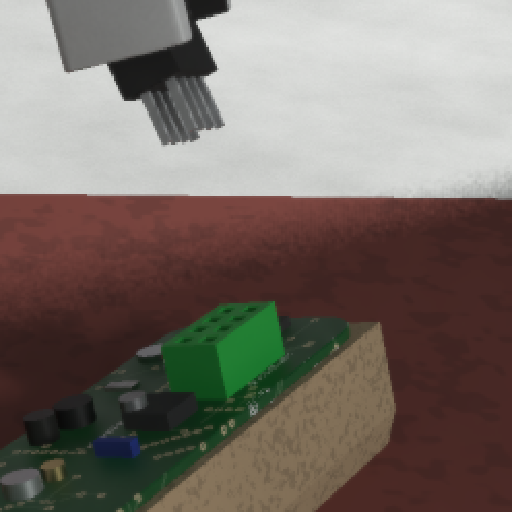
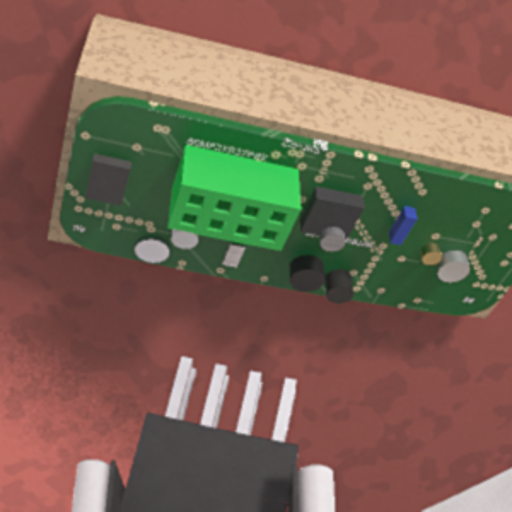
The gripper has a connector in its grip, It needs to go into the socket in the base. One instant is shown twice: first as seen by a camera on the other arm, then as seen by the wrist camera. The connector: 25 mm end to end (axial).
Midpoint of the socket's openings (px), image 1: (217, 323)
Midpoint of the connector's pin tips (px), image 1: (194, 135)
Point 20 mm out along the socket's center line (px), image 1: (195, 220)
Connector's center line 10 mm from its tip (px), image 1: (171, 83)
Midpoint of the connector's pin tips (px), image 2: (239, 375)
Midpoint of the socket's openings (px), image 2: (233, 219)
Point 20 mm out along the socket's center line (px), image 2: (231, 306)
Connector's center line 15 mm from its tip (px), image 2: (215, 472)
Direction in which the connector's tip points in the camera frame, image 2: [0.21, -0.79, 0.58]
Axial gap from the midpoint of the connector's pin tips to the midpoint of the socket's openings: 35.5 mm
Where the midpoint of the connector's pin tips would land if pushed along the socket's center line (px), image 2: (241, 205)
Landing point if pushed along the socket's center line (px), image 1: (234, 323)
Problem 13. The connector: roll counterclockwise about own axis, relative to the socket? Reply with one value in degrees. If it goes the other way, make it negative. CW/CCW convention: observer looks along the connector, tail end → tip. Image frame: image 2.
+16.3
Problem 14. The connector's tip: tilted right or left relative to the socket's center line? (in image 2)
Right
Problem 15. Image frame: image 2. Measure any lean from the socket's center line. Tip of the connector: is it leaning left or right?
Right.
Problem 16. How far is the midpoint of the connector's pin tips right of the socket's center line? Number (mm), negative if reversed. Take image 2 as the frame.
+1.3
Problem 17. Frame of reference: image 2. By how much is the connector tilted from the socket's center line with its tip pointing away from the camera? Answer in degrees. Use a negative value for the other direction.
-17.0
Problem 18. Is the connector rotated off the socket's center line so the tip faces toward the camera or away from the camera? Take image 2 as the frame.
Toward
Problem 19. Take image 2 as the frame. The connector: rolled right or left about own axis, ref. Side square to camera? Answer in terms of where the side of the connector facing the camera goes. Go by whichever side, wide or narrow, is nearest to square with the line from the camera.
Left
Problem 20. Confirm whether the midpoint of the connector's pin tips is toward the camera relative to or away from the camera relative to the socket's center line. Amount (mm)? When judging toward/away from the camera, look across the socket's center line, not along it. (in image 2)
3.6 mm toward
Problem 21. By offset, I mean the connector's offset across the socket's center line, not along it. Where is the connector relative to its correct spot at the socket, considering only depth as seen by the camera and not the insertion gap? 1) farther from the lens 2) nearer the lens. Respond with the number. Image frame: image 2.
2
